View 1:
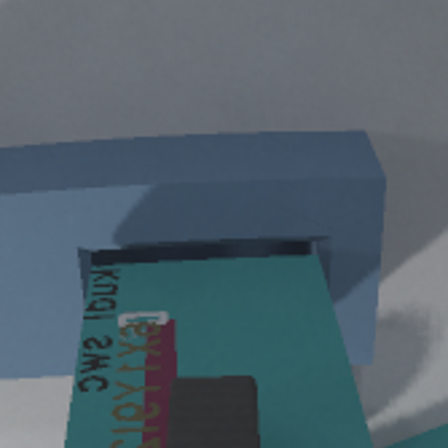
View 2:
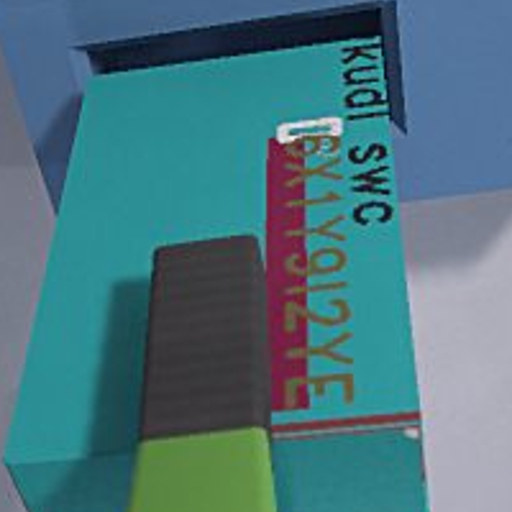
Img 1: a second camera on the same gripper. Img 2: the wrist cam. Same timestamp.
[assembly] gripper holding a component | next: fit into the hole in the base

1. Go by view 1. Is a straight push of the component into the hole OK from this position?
No. Tilt the component's rear end 2.3° to the far side, pivoting on its tip. Then guide it straight in.
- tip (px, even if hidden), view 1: (206, 298)
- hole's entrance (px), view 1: (206, 291)
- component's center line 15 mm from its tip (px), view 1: (209, 341)
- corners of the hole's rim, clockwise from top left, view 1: (89, 255), (320, 246), (317, 327), (99, 336)
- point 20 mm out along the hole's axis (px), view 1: (208, 352)
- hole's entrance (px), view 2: (241, 93)
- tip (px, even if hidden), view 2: (241, 106)
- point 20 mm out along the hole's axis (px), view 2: (239, 170)
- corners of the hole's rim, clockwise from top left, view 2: (85, 58), (382, 14), (392, 126), (114, 165)
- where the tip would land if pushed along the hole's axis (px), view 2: (241, 95)
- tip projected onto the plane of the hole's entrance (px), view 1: (206, 290)
